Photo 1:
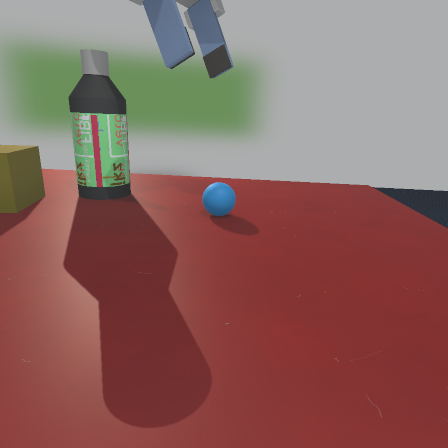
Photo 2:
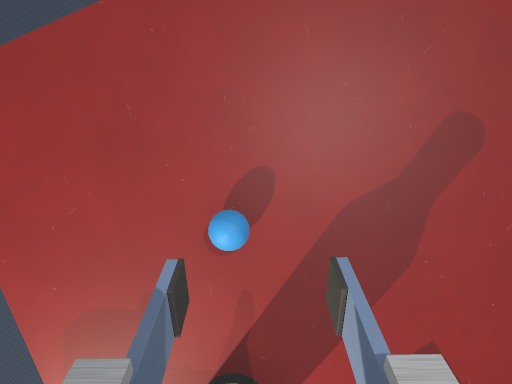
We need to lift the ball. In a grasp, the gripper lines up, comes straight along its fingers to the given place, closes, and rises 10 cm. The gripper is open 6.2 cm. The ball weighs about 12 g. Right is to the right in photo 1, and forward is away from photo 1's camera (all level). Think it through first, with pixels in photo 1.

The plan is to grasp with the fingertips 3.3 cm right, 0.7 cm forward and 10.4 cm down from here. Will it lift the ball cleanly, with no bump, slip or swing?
Open fingertips: [221, 194] and [247, 183]
Their height above the table: 3.1 cm
Way in: clear.
The fingers overlap it by 0.8 cm from their tips.
They meet a corner or a slope.
That's too steep for friction to hold.
Answer: No.
